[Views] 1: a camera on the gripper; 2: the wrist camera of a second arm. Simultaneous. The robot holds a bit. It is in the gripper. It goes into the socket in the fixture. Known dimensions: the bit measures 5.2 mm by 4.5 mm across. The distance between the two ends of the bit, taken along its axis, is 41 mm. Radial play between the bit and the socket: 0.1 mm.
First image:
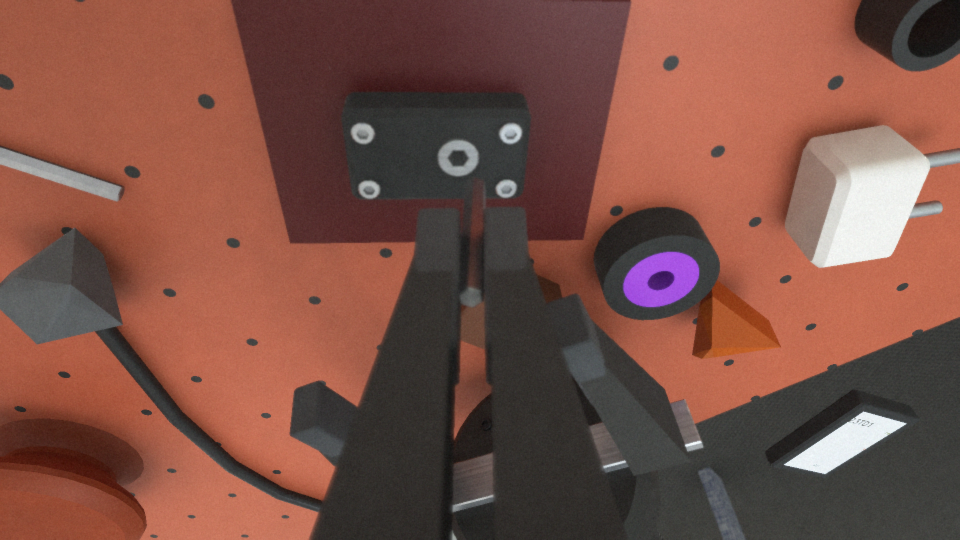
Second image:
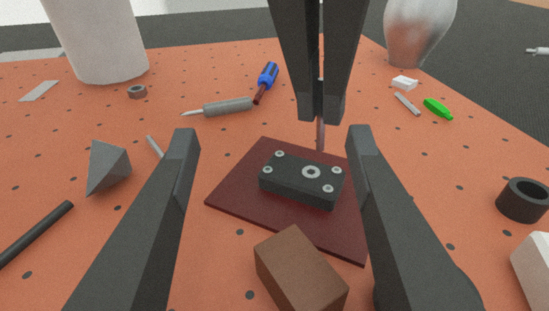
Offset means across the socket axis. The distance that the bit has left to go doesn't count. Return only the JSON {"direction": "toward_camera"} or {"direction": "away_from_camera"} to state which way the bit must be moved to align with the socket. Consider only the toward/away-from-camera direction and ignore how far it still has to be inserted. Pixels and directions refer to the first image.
{"direction": "away_from_camera"}

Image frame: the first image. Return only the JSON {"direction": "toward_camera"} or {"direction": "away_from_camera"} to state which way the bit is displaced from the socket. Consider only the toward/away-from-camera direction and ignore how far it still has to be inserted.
{"direction": "toward_camera"}

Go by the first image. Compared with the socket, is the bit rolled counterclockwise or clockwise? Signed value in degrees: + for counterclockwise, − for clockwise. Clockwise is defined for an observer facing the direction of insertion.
-18

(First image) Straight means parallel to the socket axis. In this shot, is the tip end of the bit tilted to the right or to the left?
It's tilted to the right.

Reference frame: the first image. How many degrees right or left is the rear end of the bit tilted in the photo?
4° left.

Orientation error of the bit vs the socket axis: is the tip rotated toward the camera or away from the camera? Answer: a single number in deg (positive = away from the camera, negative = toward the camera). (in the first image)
3

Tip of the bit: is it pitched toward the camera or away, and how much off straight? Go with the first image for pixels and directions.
Away, 3°

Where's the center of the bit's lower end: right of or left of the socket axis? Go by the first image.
right

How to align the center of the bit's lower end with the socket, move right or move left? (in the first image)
left
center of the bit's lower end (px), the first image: (475, 185)
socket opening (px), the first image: (458, 159)
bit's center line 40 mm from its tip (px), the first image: (470, 294)
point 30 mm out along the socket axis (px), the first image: (462, 228)
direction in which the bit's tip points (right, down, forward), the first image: [0.02, -0.63, 0.78]
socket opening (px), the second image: (311, 171)
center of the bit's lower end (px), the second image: (320, 149)
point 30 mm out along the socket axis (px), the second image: (314, 129)
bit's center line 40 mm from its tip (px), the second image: (322, 80)
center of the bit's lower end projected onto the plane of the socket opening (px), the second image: (318, 170)
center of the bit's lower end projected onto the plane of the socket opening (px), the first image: (472, 152)

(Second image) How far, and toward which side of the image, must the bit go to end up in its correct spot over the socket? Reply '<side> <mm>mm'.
left 4.1mm

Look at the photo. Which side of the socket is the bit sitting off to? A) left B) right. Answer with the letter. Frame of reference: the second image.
B

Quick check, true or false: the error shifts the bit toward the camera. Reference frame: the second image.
False

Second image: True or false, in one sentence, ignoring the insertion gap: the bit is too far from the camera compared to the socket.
True, it is too far from the camera.
